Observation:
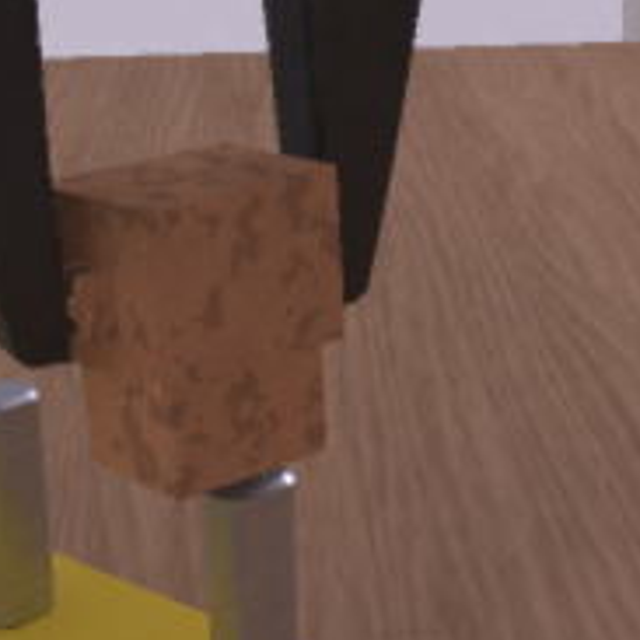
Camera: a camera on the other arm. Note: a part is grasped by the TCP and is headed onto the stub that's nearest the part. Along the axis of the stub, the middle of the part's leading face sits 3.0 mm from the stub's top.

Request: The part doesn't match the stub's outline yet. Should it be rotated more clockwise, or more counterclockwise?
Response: It should be rotated more counterclockwise.
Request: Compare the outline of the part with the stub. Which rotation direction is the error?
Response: Clockwise
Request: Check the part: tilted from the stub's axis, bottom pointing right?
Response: yes
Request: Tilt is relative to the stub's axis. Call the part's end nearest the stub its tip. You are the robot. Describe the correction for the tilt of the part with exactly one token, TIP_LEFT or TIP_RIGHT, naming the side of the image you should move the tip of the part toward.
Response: TIP_LEFT
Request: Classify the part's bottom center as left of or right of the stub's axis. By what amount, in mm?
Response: 4.6 mm left
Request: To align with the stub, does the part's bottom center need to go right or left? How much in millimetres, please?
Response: 4.6 mm right
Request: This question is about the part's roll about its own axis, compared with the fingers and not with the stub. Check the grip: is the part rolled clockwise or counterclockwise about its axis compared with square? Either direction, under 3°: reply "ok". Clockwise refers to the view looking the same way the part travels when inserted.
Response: counterclockwise
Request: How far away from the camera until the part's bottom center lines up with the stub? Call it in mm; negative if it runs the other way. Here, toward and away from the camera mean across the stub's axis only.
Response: 0.3
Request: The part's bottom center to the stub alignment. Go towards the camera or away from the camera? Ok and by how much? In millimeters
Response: 0.3 mm away
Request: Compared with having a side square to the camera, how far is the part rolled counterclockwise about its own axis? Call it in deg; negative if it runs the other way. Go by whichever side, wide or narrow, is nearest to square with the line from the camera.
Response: 35
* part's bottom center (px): x=209, y=454
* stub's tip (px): x=249, y=475
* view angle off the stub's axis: 68°
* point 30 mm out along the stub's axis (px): x=241, y=232
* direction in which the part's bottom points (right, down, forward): [0.07, 0.92, 0.38]
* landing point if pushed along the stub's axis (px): x=210, y=477
